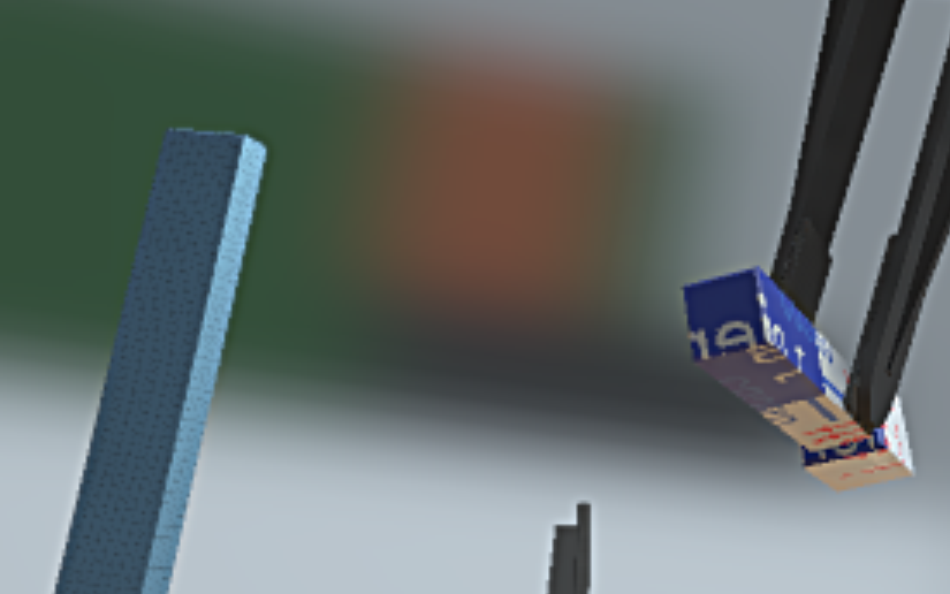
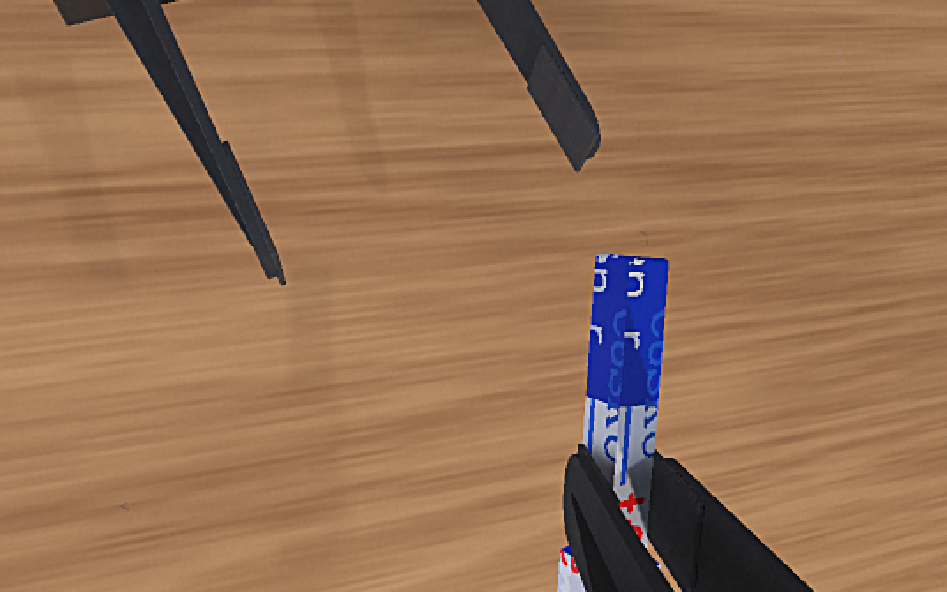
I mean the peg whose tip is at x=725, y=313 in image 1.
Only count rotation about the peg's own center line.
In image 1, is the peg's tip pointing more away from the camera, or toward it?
Toward
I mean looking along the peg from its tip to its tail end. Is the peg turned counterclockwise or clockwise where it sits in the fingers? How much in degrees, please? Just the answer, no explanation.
26° counterclockwise
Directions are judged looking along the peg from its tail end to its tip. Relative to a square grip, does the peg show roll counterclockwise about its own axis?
No
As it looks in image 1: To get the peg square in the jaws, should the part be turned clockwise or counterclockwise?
Clockwise
